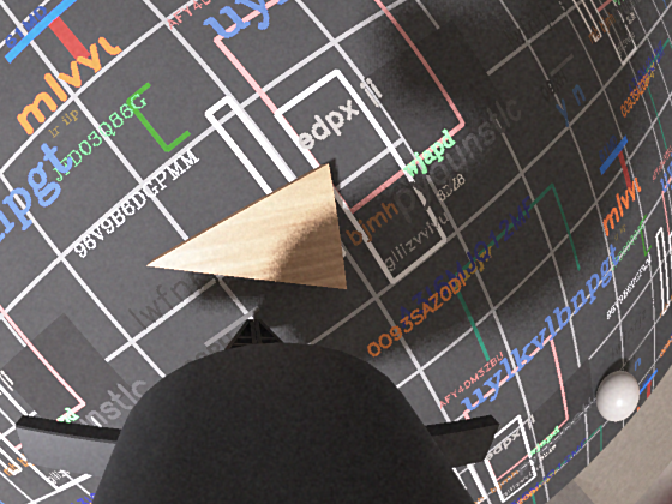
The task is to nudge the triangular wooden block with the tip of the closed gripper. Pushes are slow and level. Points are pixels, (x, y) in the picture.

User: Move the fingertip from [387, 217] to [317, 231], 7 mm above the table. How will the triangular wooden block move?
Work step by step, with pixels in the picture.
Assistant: In the picture, it goes mostly left.
The center of mass is at [273, 237].
The push's line passes through the center of mass.
Pushing left, through the center of mass, slides it with almost no turn.
Answer: It slides along with almost no turn.
